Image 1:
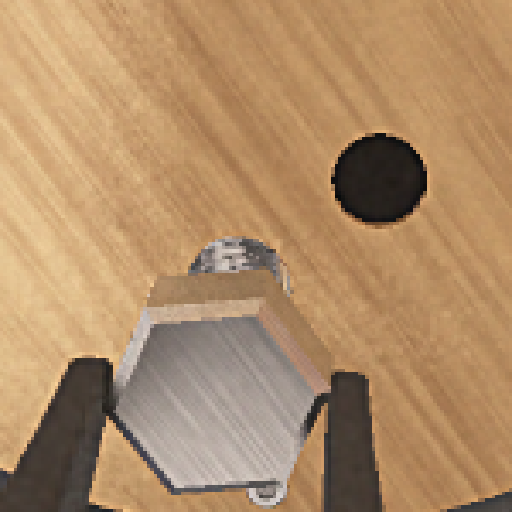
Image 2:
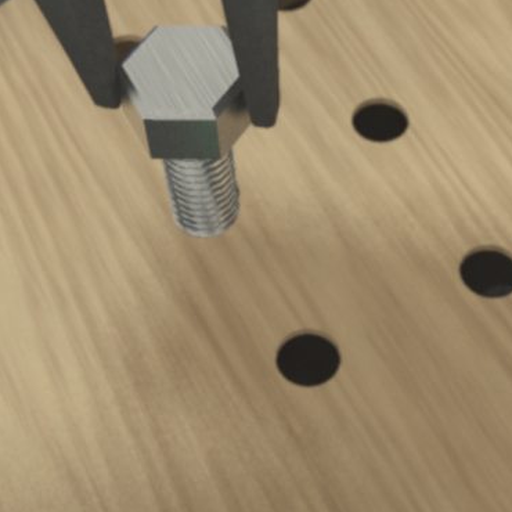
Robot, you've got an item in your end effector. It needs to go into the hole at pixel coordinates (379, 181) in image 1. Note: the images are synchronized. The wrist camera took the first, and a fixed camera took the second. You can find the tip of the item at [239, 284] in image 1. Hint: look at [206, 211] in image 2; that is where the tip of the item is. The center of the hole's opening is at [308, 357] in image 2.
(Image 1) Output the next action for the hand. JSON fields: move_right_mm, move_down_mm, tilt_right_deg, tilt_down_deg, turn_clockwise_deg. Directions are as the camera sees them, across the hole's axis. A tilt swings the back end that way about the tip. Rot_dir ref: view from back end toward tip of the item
{"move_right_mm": 17.5, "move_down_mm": 0.1, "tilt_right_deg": 1, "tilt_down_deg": 0, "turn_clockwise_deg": 0}

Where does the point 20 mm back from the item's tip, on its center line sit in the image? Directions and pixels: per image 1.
[227, 341]

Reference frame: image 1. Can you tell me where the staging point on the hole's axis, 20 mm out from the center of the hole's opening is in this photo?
[384, 217]

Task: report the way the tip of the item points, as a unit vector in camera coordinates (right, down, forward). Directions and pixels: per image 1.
[-0.02, -0.40, 0.92]

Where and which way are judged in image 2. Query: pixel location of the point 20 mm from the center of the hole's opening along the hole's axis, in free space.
[307, 307]

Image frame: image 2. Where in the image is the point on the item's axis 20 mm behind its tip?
[195, 139]

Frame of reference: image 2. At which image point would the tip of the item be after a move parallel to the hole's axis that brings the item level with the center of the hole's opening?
[223, 348]

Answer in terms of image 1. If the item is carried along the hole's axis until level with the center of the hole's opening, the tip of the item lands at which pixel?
[254, 181]

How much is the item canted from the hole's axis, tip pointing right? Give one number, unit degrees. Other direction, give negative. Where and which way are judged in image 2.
1

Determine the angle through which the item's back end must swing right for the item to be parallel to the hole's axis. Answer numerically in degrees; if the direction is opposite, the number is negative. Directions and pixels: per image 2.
1

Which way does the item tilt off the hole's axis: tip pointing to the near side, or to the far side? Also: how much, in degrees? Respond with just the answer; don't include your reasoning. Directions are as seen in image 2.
0 deg
